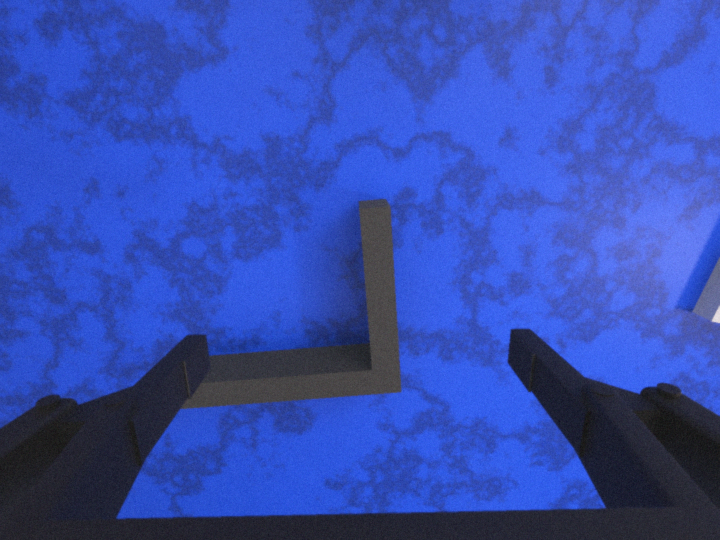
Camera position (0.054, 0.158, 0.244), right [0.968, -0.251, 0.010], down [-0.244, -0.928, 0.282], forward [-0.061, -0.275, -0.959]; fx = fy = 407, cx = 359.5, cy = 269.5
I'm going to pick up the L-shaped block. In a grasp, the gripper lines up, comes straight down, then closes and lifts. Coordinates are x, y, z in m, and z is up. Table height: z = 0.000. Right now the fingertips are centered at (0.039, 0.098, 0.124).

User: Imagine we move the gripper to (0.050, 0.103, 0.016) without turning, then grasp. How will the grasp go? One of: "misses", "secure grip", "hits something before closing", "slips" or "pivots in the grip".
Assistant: secure grip

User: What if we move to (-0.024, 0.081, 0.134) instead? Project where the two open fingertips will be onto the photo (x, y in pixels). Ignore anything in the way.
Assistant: (32, 455) and (334, 449)

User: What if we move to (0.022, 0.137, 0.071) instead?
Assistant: (181, 222) and (411, 218)

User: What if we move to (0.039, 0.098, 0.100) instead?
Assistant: (230, 321) and (486, 317)

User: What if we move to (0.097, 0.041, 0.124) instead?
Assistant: (417, 452) and (692, 446)

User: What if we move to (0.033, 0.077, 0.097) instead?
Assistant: (235, 367) and (477, 362)

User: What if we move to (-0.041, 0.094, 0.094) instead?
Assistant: (54, 370) and (292, 365)

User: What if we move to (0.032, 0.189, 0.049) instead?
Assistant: (180, 95) and (401, 92)
